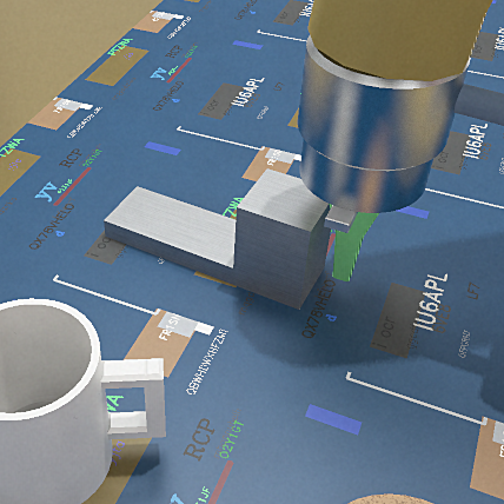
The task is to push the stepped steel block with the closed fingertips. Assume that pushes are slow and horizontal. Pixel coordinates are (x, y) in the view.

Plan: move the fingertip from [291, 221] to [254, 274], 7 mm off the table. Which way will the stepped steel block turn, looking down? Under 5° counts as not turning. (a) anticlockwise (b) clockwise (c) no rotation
b

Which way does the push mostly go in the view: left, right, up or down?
down
